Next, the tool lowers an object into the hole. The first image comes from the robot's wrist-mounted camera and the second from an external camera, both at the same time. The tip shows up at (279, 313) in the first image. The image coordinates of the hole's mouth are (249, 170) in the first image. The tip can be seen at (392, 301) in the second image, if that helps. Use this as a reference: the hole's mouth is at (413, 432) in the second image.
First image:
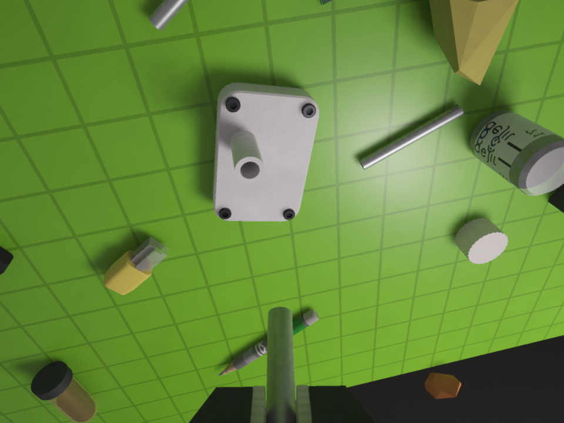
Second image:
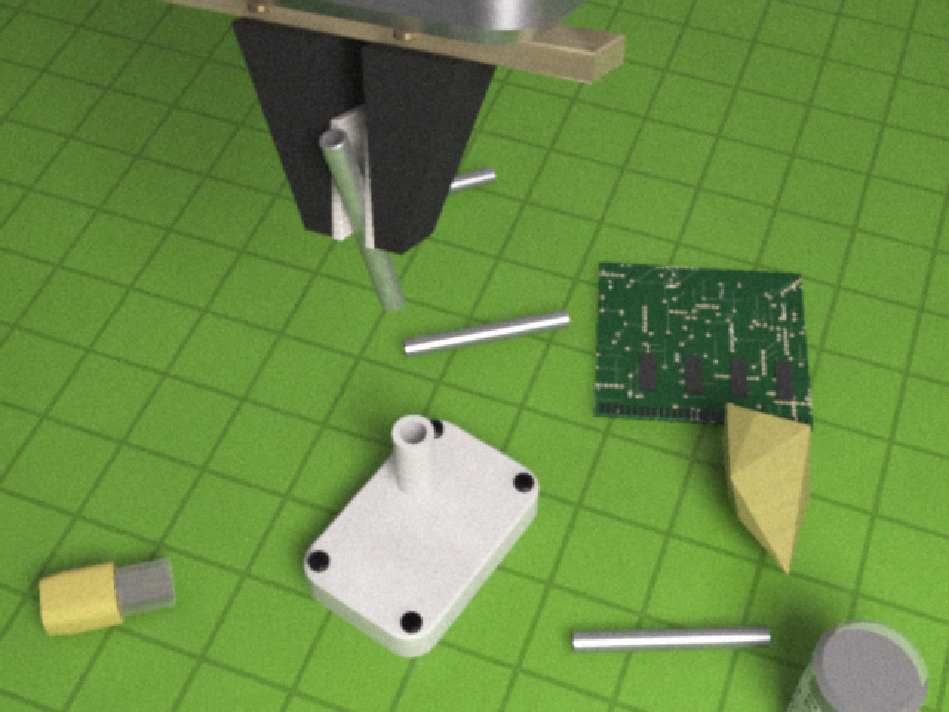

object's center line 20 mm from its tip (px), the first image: (280, 397)
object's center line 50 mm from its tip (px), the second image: (337, 149)

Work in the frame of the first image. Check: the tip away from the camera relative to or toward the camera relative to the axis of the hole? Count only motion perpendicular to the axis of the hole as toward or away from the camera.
away

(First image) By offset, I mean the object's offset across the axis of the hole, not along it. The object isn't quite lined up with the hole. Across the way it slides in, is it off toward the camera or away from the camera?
away

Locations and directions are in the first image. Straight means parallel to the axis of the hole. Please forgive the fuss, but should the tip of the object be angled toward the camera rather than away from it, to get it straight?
No

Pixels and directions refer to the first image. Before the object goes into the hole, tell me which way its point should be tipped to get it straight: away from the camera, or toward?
Away
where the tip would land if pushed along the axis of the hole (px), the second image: (403, 448)
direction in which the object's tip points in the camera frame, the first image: [-0.01, -0.64, 0.77]
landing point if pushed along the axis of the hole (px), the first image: (250, 183)
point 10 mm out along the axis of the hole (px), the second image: (412, 411)

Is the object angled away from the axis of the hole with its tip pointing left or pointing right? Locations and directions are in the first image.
right

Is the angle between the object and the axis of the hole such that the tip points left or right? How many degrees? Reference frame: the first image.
right, 10.2°
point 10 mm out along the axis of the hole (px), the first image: (253, 184)
